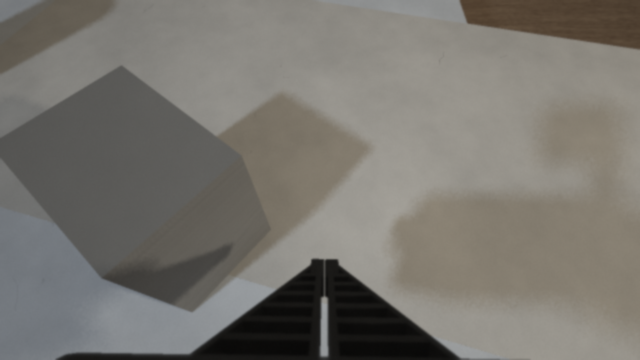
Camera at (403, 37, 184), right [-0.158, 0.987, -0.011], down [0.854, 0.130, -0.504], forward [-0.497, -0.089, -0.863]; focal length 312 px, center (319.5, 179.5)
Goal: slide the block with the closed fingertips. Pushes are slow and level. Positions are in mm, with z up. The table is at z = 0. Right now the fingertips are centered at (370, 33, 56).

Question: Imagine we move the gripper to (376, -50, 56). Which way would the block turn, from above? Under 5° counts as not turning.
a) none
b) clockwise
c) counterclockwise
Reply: b
